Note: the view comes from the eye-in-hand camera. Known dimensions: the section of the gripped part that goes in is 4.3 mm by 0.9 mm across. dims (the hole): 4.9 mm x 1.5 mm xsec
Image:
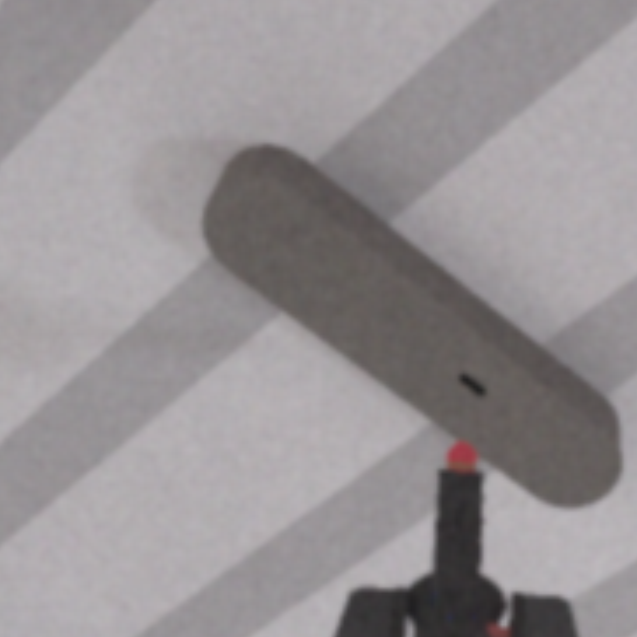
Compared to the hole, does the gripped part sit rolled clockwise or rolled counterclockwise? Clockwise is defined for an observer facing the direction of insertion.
Counterclockwise
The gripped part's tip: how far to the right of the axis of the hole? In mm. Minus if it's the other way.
-1
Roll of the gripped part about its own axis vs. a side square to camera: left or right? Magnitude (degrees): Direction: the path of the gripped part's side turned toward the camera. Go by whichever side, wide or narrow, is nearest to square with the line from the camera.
Hard to tell from this view: somewhere between 3° left and 31° right. A closer look or another angle would help.
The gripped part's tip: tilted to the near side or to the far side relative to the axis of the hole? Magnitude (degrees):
1° to the near side
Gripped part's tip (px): (462, 442)
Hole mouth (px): (472, 385)
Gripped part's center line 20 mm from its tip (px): (458, 529)
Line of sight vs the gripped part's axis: 35°
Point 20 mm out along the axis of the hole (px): (465, 458)
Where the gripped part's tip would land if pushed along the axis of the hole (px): (467, 389)
